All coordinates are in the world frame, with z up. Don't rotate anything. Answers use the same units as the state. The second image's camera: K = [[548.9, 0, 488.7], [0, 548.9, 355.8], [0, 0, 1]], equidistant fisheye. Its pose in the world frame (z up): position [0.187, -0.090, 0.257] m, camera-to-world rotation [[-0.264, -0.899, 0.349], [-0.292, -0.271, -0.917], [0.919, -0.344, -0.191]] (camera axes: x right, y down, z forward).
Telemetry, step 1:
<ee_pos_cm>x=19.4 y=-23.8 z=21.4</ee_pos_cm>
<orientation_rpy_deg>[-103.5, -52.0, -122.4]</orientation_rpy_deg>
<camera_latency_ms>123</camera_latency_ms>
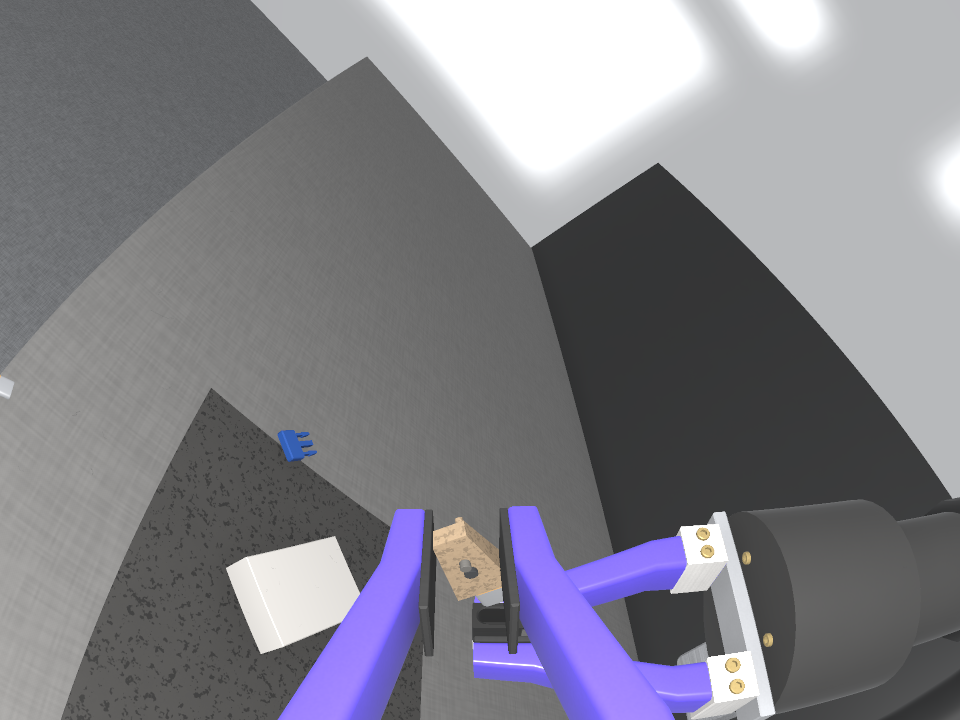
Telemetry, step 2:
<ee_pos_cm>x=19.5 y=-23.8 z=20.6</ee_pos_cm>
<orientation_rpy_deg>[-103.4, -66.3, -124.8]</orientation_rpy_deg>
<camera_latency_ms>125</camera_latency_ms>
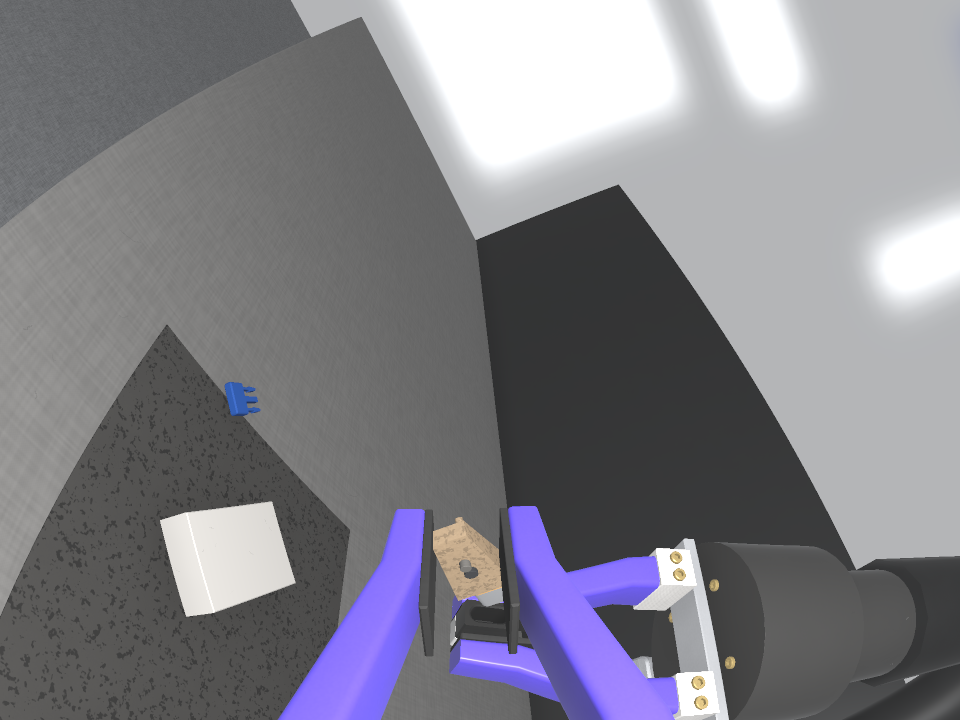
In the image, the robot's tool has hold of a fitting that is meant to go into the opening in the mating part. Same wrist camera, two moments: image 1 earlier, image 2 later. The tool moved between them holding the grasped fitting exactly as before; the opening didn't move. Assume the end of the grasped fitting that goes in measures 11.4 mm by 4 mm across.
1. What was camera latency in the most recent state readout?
125 ms
